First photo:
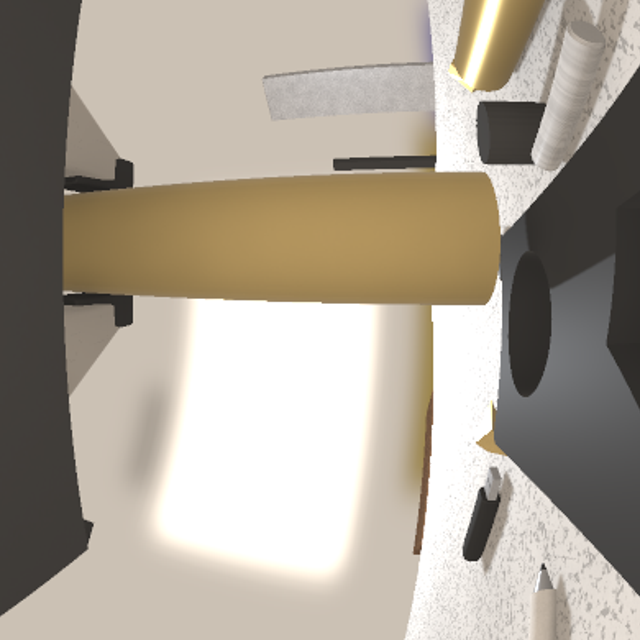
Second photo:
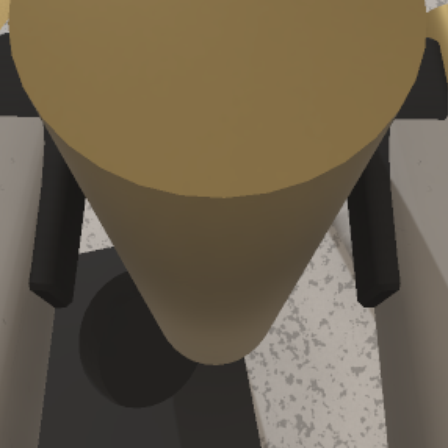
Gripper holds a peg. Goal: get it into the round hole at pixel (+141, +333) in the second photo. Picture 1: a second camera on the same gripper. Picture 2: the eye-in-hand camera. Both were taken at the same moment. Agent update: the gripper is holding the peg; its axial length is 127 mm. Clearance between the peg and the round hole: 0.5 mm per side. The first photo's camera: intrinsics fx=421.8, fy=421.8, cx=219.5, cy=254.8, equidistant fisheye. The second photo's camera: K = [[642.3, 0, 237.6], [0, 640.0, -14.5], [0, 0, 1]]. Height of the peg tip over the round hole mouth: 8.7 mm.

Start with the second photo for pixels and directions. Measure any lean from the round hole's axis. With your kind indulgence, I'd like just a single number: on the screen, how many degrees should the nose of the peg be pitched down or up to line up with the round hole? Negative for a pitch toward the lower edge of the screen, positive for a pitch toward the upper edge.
-2°
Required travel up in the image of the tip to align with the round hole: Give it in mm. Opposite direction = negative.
-7.1
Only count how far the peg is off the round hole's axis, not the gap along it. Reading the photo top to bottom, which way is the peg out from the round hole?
Toward the top
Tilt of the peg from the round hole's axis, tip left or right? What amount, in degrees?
0°
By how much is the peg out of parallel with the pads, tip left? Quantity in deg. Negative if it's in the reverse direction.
0
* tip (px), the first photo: (483, 238)
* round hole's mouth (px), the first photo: (526, 323)
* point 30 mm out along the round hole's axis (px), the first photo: (387, 322)
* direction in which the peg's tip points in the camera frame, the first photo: [0.93, 0.00, -0.37]
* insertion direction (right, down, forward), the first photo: [0.92, 0.00, -0.40]
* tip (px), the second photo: (215, 294)
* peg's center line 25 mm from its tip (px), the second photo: (216, 273)
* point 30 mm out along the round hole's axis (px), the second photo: (128, 312)
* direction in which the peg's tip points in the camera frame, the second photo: [-0.03, 0.56, 0.83]
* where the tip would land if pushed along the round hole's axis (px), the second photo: (215, 301)
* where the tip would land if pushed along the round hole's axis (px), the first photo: (519, 238)
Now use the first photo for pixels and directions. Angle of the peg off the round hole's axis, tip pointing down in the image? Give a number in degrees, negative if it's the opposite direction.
0
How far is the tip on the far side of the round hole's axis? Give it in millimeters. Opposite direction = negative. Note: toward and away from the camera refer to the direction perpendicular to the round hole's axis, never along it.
6.0
